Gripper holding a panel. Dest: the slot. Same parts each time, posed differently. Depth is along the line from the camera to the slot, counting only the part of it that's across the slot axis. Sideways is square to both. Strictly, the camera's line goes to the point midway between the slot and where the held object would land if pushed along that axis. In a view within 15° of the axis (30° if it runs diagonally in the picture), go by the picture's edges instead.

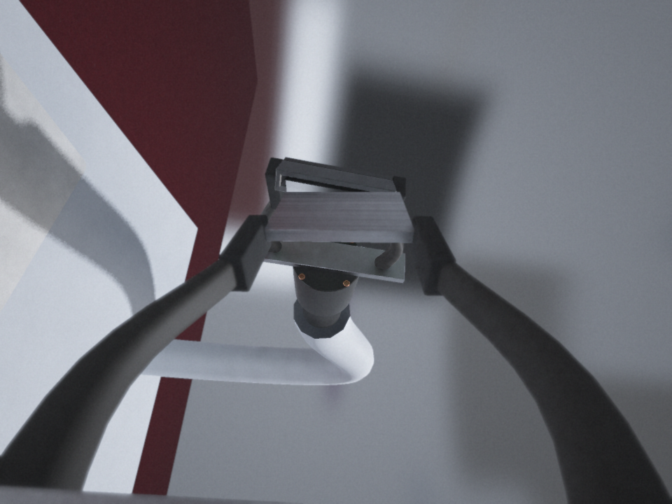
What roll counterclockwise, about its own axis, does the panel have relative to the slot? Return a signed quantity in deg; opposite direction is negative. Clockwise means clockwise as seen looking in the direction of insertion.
+11

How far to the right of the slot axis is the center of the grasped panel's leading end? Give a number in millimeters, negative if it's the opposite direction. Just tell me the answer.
+3.8

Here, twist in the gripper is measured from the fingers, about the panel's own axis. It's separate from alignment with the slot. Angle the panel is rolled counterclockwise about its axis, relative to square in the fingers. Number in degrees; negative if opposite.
0

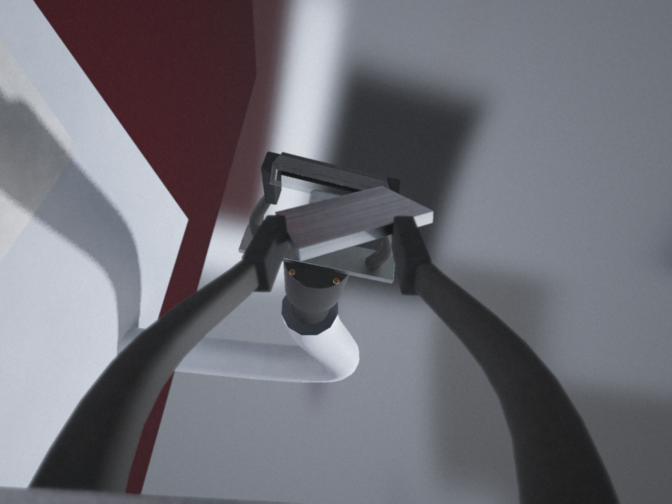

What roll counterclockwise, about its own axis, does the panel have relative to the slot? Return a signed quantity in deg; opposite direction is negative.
+20

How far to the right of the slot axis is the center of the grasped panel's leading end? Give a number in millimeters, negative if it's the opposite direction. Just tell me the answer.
+2.1

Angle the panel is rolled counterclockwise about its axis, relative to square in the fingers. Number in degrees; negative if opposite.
+6

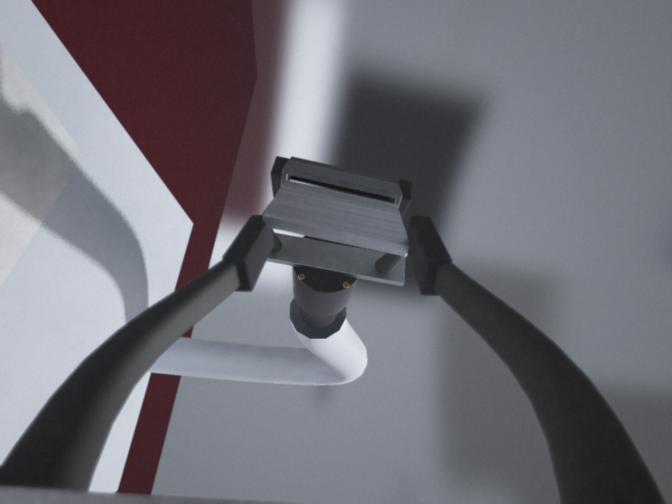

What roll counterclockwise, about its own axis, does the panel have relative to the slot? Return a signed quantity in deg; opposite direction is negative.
0

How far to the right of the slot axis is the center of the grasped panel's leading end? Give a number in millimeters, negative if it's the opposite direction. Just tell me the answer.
0.0

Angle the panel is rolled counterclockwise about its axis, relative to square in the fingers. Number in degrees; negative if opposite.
-13

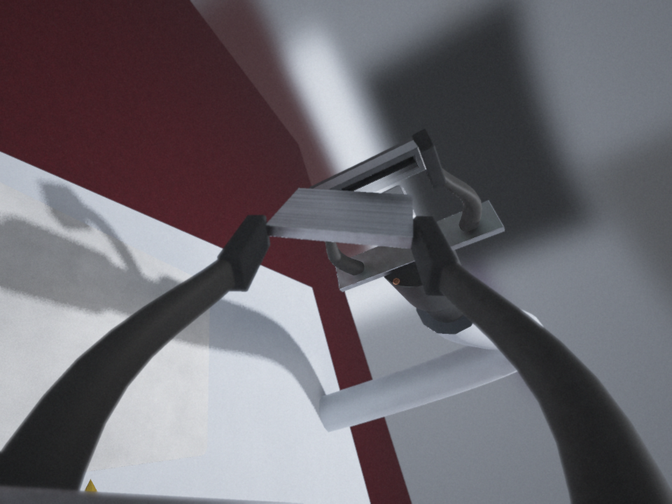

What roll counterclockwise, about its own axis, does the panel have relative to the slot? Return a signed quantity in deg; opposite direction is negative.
-26

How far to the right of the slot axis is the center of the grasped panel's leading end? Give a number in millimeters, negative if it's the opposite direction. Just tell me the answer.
-3.0

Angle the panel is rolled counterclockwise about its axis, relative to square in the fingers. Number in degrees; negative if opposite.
0

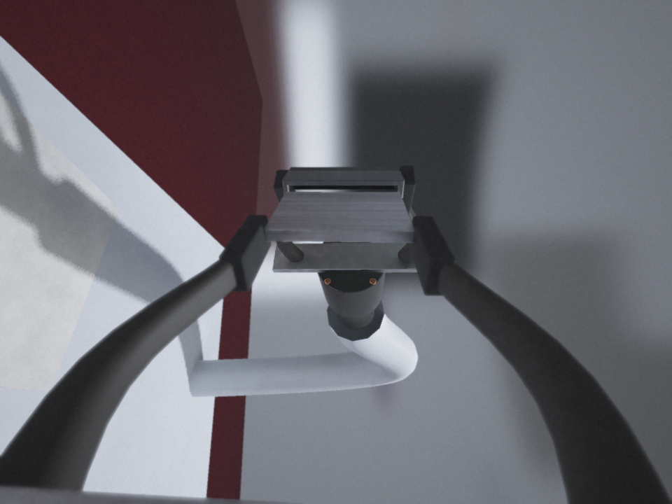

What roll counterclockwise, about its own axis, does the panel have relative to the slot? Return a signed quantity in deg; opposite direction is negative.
0

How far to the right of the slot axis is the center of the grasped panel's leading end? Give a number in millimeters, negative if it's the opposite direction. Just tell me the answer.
0.0

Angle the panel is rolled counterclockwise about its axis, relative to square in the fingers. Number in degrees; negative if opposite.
0

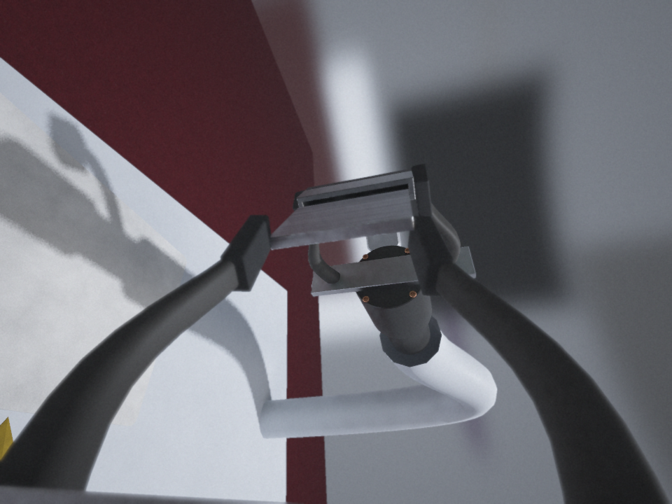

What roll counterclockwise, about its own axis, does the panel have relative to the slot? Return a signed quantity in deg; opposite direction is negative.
0

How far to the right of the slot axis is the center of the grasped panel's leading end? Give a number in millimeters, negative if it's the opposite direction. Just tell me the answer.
0.0

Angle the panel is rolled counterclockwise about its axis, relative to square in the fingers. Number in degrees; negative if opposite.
+12

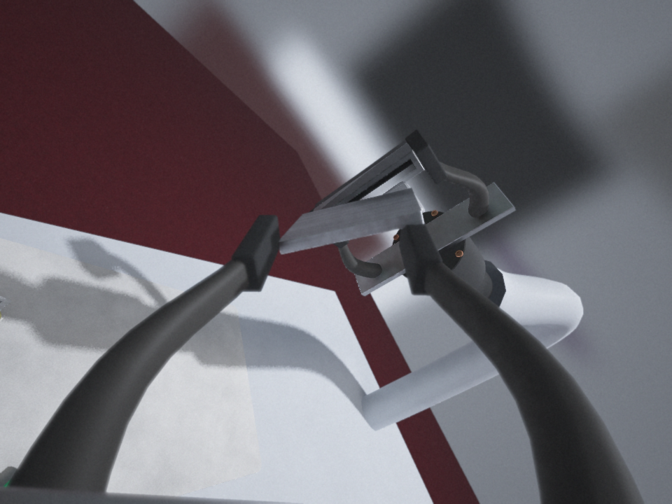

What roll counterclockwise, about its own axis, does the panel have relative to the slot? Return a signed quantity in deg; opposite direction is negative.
-21

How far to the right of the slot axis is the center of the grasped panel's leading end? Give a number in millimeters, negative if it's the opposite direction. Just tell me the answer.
-4.1

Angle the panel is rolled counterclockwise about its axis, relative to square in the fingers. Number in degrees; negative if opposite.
+15

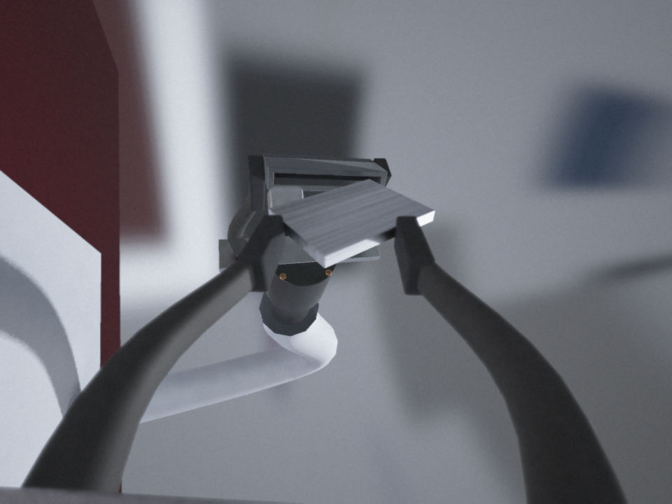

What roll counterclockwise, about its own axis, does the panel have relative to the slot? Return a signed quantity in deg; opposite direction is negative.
+8

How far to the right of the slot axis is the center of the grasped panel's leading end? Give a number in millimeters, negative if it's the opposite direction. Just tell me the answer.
-6.8

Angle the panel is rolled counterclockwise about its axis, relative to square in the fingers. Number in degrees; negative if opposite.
-2
